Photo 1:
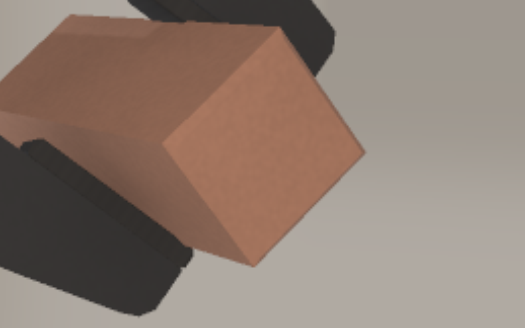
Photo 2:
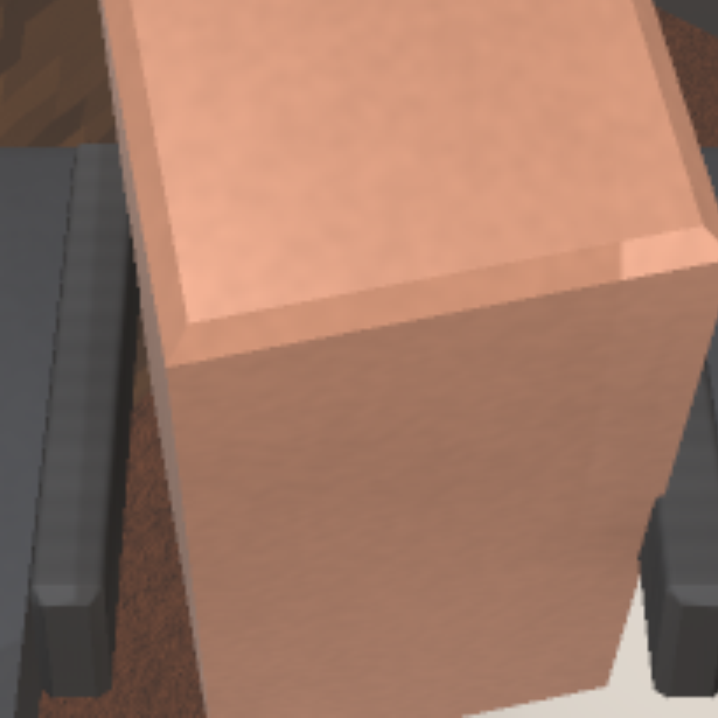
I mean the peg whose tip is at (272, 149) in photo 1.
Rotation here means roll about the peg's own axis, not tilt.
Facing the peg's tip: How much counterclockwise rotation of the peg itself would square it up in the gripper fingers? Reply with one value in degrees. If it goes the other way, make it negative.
11
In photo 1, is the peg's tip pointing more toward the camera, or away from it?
toward
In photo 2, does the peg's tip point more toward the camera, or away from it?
away
